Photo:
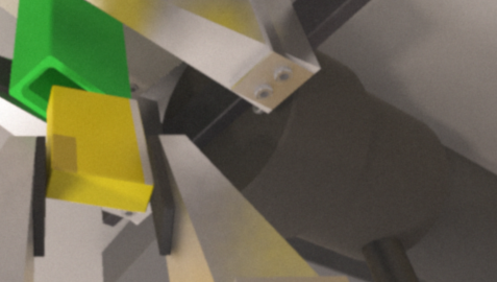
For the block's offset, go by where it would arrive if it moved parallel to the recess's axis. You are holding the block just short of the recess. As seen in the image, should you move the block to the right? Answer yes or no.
No
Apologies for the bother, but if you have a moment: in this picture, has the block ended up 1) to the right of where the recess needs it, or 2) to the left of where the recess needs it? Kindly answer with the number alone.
1
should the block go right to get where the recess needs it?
no
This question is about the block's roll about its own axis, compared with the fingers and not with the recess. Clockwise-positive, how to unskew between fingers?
-12°
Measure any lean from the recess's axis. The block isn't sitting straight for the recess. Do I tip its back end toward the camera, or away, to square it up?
Away
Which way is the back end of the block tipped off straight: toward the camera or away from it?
The back end is tipped toward the camera.
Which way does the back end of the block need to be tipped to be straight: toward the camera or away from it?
The back end needs to be tipped away from the camera.
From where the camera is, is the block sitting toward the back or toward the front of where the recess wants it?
front
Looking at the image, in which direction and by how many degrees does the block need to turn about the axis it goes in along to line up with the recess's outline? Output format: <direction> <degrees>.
clockwise 30
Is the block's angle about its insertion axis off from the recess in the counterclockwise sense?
Yes.
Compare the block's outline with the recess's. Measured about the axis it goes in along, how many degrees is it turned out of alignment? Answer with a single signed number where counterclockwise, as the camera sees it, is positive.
+30 degrees
